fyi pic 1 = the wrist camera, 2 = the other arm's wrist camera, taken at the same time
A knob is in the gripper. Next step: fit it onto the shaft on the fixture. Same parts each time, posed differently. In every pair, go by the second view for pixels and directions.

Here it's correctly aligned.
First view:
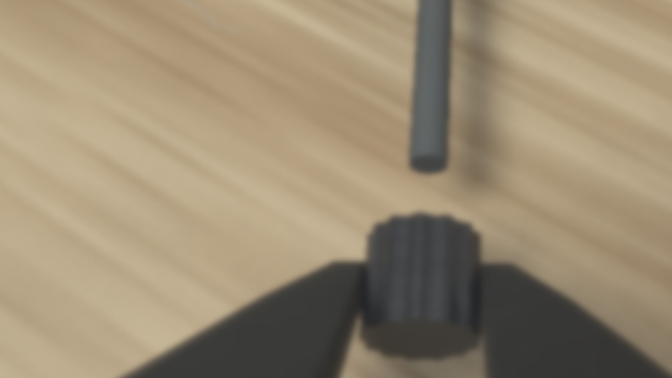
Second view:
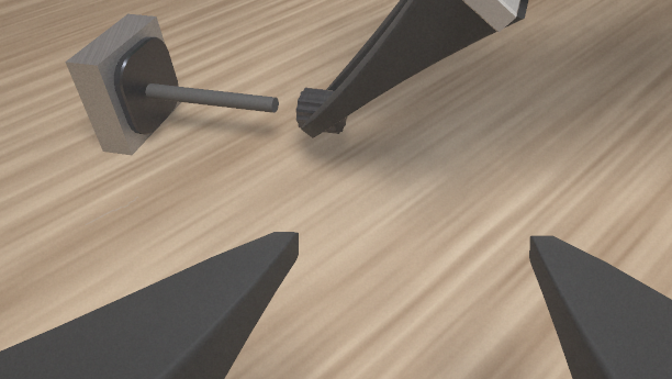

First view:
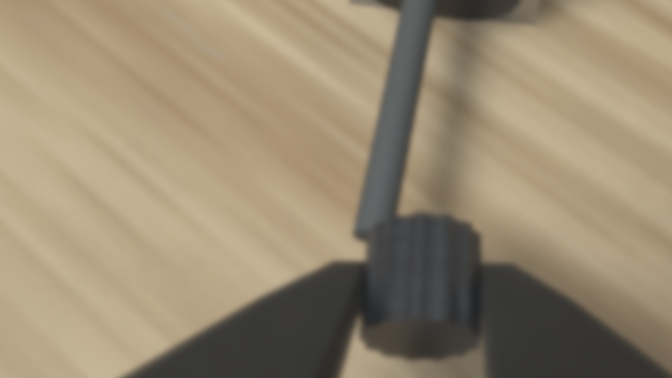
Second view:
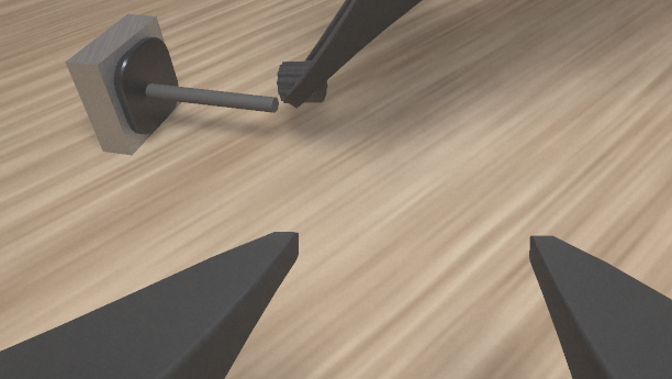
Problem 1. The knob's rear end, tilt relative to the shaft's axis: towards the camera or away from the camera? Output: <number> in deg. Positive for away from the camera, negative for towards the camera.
3.4
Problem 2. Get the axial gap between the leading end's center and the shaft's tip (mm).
1 mm

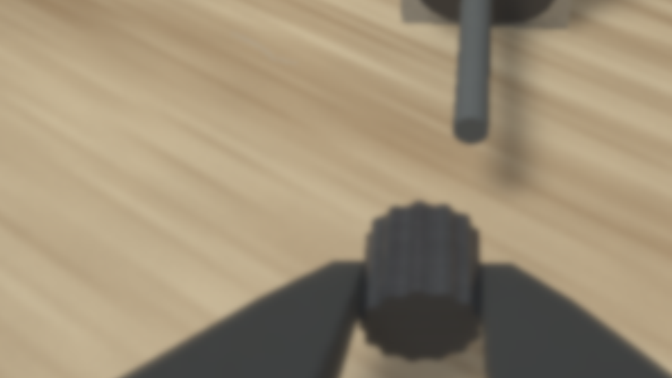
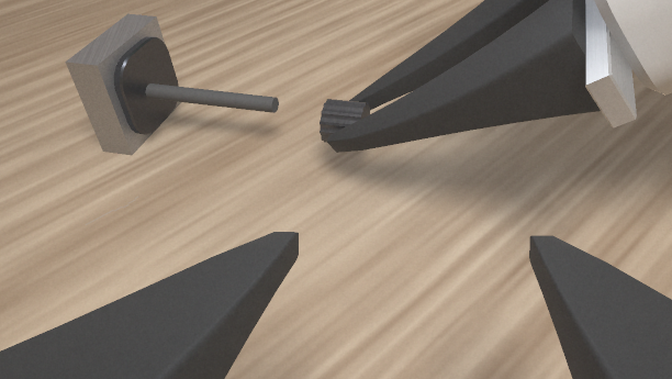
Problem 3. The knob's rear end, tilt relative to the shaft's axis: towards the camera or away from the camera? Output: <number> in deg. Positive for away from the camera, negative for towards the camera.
3.4
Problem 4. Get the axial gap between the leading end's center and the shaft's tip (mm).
21 mm

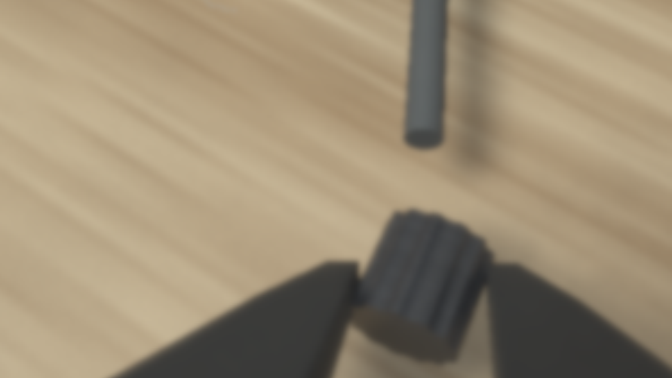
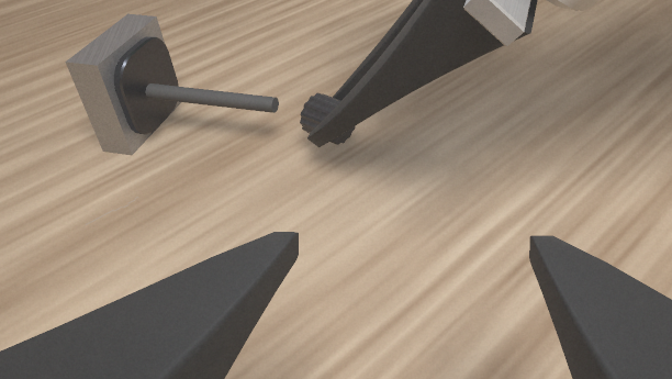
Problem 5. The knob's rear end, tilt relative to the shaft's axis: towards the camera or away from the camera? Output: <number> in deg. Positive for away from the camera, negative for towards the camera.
-15.5
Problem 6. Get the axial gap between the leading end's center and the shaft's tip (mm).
13 mm
